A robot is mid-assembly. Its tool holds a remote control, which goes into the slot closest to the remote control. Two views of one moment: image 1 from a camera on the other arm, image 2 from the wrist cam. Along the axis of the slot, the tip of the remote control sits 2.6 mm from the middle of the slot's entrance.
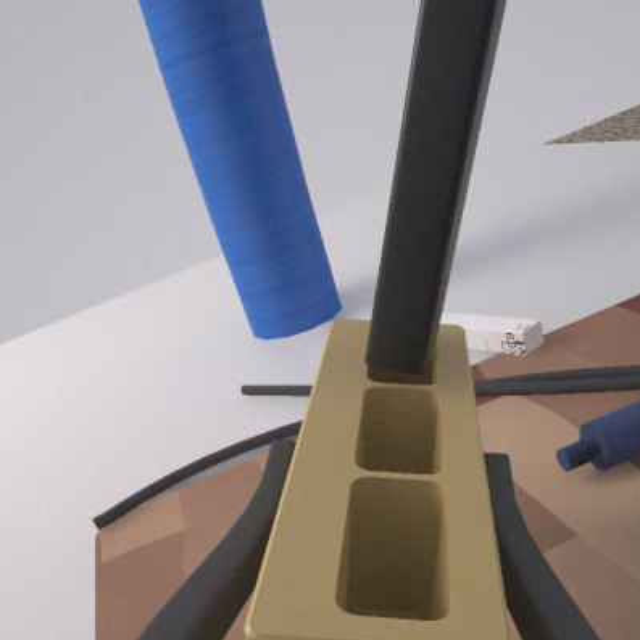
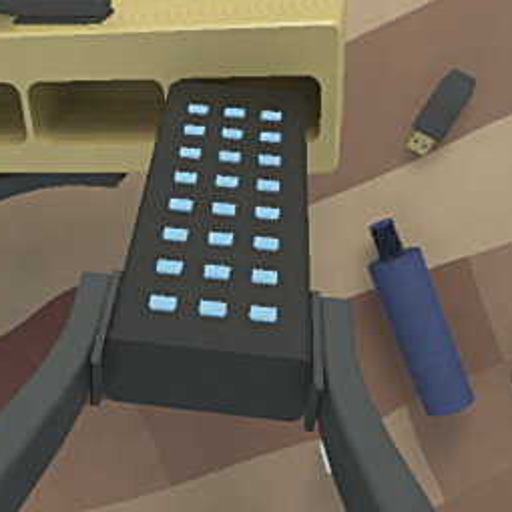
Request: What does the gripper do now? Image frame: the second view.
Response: Swing the remote control's tail end 6° to the left and 4° toward the viewer, pivoting on its tip. Roll it 8° anticlockwise, as seen from its tail end. Shift the remote control 2.8 mm to the right. Then guide it straight in.
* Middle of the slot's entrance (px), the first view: (403, 353)
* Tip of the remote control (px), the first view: (403, 348)
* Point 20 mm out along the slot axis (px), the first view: (408, 288)
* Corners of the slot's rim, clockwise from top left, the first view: (373, 325), (436, 328), (439, 386), (365, 382)
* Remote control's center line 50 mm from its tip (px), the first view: (436, 166)
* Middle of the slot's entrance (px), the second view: (245, 111)
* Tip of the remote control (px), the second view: (234, 113)
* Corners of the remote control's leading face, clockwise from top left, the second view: (168, 80), (306, 92), (298, 145), (165, 133)
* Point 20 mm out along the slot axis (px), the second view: (236, 137)
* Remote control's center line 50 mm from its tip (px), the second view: (224, 206)
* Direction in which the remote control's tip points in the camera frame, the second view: [0.13, -0.64, 0.76]
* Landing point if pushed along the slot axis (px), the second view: (235, 110)
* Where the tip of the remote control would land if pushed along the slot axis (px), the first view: (402, 356)
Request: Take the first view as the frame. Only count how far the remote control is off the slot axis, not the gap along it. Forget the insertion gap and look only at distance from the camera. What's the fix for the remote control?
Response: Move it away from the camera.
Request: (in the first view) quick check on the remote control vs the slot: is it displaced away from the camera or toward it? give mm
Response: toward the camera, 2.9 mm
